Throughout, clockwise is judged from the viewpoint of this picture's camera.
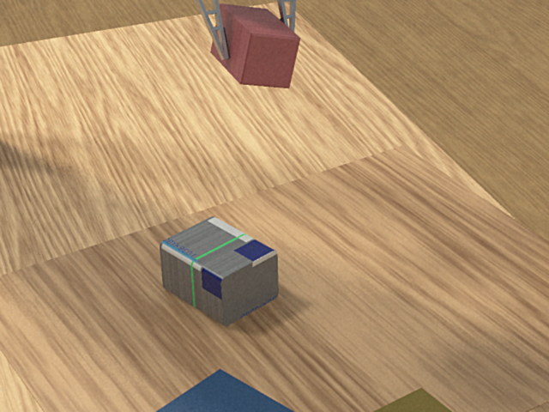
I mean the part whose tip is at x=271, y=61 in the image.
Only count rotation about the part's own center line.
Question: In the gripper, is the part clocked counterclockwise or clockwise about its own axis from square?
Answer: clockwise
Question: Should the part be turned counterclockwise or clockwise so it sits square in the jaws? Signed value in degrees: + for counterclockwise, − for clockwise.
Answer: +15
